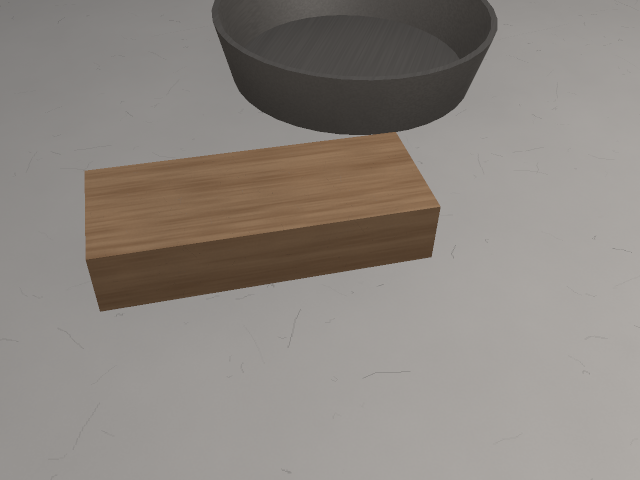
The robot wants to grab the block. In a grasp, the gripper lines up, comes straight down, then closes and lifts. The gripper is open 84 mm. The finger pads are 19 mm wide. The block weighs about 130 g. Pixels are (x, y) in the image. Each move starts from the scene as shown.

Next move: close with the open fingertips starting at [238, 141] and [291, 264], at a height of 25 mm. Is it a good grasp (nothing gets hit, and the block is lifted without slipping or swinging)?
Yes.

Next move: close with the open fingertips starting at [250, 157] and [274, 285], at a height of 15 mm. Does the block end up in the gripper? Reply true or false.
true

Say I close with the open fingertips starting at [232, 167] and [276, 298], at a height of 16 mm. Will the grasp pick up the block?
Yes

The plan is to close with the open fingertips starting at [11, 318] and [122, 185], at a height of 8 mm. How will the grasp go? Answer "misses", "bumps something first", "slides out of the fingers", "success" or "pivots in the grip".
slides out of the fingers

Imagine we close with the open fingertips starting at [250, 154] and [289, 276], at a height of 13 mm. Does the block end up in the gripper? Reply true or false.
true

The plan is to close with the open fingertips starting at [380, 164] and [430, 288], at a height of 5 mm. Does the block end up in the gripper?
Yes.
